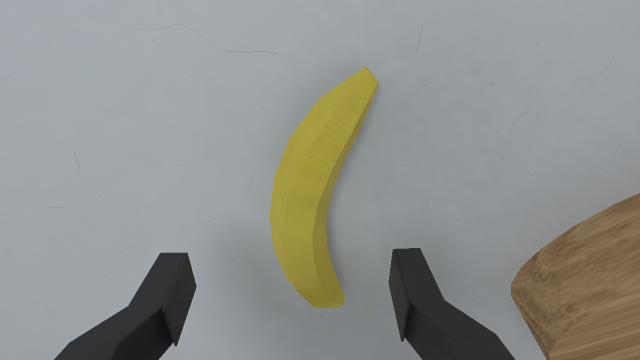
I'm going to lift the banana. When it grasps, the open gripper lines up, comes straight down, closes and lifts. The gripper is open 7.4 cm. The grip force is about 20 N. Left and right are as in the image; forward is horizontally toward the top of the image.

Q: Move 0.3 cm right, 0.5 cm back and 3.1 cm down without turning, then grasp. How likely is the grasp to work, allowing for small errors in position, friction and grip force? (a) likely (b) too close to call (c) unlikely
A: b

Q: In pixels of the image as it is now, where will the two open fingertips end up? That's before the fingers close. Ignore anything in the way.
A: (219, 227) and (384, 224)
